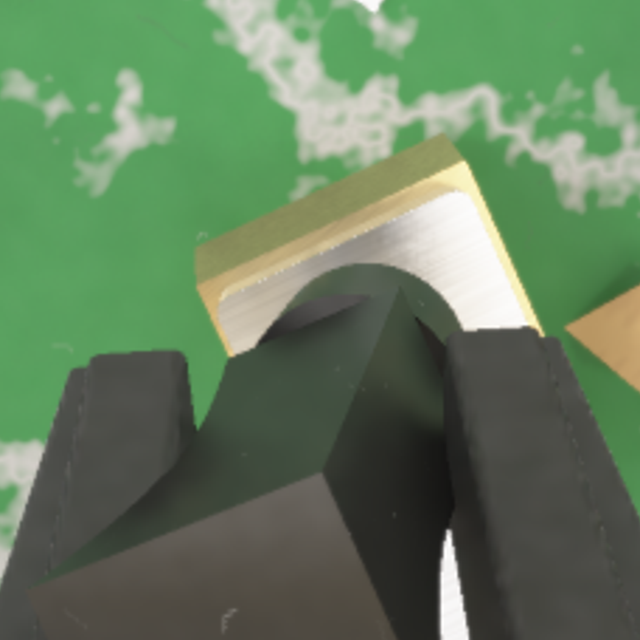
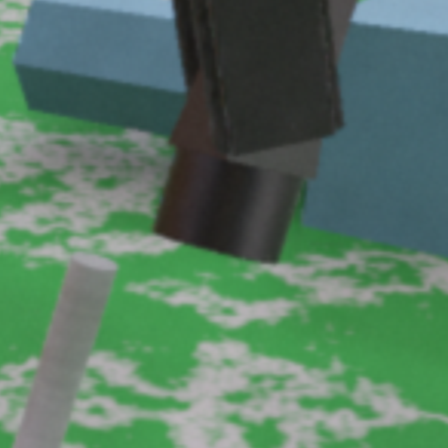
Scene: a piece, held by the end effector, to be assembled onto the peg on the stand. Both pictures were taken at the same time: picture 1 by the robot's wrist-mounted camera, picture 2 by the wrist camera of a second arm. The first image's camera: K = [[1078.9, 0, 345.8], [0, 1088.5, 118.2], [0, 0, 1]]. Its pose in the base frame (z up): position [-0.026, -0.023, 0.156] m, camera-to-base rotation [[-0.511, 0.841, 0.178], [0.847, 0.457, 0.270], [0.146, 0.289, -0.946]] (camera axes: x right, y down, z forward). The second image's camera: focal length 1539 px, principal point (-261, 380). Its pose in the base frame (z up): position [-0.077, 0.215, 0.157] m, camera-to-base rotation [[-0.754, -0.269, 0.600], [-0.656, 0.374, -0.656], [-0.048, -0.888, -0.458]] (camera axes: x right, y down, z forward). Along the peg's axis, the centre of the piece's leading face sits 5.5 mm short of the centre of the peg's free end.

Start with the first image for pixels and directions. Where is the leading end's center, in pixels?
(370, 361)
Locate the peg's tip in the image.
(390, 506)
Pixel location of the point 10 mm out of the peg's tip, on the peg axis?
(400, 553)
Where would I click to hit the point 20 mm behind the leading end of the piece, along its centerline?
(337, 439)
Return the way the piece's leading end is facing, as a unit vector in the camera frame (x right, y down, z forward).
[0.14, -0.07, 0.99]
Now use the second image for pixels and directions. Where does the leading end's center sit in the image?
(213, 248)
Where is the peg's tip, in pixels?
(94, 261)
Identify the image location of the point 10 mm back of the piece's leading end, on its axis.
(234, 181)
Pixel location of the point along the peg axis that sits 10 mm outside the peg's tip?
(114, 196)
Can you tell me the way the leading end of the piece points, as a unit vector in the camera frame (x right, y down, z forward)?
[-0.22, 0.95, 0.22]
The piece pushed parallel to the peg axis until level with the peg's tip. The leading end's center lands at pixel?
(201, 283)
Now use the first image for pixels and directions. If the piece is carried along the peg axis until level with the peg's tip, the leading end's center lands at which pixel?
(366, 345)
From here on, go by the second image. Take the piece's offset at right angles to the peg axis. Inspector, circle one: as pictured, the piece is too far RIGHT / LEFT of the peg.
Right
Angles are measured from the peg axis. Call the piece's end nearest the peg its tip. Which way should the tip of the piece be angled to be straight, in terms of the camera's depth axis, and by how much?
Away from the camera, 11°
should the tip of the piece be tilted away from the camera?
yes
